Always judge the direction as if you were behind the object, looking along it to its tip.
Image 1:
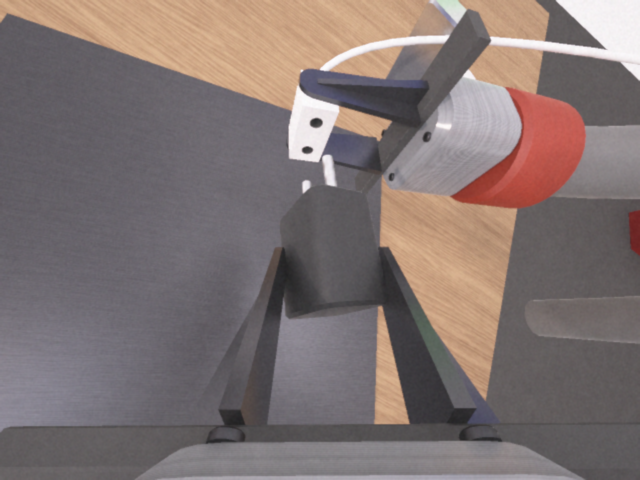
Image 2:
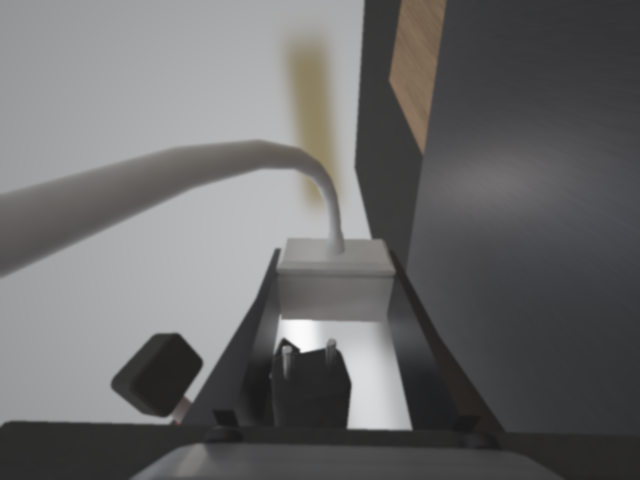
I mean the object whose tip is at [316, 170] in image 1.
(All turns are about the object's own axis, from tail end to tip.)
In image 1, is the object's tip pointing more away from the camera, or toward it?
Away
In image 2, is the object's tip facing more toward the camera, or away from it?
Toward
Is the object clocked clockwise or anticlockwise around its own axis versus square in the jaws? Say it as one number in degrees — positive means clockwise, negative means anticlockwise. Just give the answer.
+29
